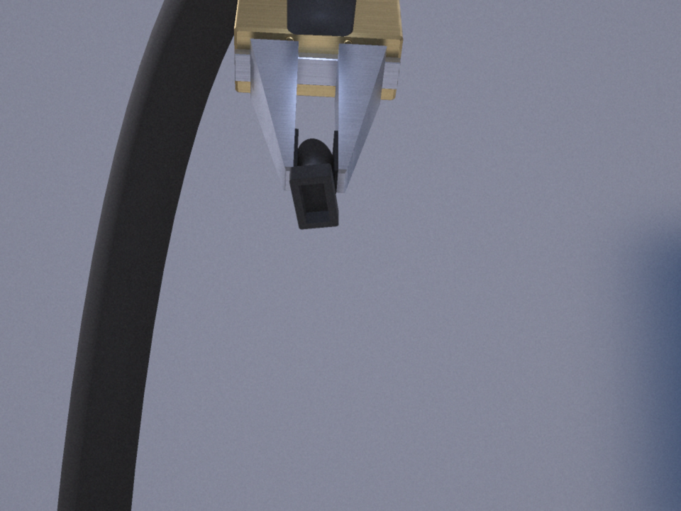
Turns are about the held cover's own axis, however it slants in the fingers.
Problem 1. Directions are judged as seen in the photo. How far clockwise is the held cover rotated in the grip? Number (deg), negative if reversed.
-11
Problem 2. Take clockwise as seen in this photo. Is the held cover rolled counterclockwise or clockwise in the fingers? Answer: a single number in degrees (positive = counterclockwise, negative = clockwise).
11
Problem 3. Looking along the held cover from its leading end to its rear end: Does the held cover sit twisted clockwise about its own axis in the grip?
no
